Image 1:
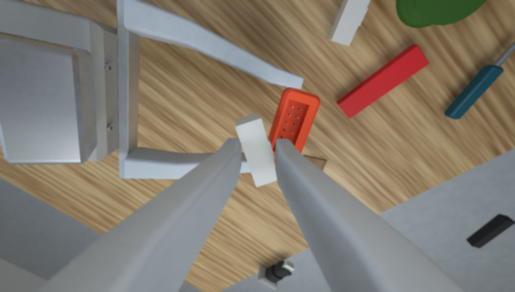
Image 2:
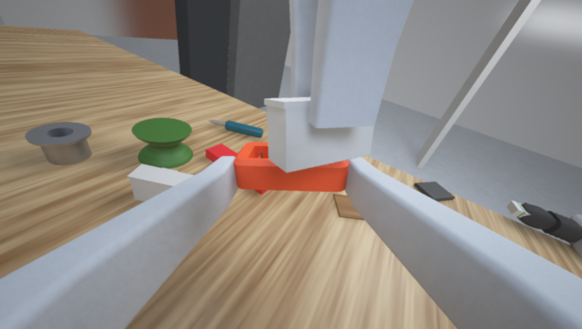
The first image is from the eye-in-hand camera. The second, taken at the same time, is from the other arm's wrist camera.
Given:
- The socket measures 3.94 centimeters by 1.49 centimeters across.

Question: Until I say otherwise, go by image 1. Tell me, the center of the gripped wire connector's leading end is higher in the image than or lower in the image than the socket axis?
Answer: lower
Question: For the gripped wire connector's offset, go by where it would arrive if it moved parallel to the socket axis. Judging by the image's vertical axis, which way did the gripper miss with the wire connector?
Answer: Down
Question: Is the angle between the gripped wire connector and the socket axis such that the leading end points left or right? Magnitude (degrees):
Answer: left, 7°
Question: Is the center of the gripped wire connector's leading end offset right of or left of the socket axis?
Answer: left
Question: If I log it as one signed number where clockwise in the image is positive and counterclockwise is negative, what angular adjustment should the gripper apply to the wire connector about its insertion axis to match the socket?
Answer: 33°
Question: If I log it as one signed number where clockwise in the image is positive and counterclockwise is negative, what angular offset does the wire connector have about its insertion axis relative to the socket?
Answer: -33°
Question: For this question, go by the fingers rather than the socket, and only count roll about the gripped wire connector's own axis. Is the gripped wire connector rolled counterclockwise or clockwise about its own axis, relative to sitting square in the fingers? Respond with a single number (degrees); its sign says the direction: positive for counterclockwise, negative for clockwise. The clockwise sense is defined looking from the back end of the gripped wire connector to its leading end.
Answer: 18
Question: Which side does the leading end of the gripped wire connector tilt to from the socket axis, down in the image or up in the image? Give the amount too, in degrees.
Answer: up, 2°
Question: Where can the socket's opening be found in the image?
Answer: (290, 128)
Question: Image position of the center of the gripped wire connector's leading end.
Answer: (254, 142)
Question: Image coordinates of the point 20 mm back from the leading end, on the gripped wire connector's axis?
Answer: (258, 153)
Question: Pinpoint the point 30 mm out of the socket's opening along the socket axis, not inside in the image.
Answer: (298, 140)
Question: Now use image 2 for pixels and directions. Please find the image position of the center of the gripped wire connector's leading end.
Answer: (321, 157)
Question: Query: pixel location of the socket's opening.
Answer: (288, 152)
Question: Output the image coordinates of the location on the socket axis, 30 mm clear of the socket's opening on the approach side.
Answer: (287, 91)
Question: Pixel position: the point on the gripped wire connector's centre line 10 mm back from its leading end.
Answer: (322, 132)
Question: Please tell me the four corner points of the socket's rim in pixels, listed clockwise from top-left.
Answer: (254, 145), (326, 147), (328, 159), (247, 157)
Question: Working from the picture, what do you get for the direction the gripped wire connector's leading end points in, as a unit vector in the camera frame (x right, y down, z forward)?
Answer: [0.00, 0.93, 0.36]
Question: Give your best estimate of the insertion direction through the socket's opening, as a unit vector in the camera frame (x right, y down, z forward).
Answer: [0.01, 0.88, 0.48]
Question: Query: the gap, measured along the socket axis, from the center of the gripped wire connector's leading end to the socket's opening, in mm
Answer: 8 mm
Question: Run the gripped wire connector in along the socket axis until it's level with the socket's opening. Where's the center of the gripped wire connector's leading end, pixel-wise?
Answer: (319, 175)
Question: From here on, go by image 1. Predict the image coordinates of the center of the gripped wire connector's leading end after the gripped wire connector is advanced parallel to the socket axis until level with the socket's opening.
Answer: (254, 139)
